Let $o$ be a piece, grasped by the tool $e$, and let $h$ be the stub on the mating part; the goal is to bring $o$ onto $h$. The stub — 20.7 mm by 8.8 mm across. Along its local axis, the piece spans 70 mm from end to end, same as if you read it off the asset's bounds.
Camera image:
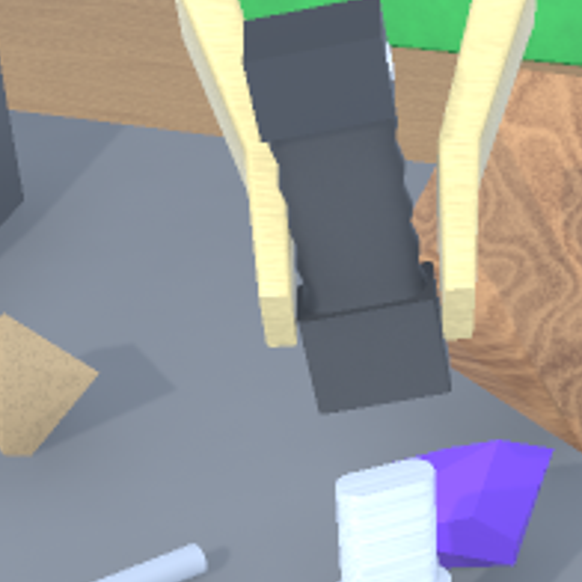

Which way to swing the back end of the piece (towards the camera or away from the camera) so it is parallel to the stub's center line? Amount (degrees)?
3° away
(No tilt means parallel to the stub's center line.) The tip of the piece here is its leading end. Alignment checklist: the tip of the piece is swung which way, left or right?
right
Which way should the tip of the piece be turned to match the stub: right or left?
Left
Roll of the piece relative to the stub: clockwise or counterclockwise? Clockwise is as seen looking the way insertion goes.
clockwise
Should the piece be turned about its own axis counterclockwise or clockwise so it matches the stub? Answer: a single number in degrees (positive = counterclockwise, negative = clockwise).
20
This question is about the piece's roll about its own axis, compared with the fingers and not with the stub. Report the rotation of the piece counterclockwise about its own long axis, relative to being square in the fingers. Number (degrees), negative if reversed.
0
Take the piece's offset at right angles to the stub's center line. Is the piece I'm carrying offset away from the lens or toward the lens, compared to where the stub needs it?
It's offset toward the lens.
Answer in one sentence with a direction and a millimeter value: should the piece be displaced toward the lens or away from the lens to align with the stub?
It should be displaced 7 mm away from the lens.
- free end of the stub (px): (385, 477)
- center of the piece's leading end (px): (384, 384)
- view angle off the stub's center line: 58°
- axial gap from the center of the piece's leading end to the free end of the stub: 24 mm
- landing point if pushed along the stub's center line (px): (389, 495)
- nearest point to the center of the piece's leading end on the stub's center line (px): (379, 366)
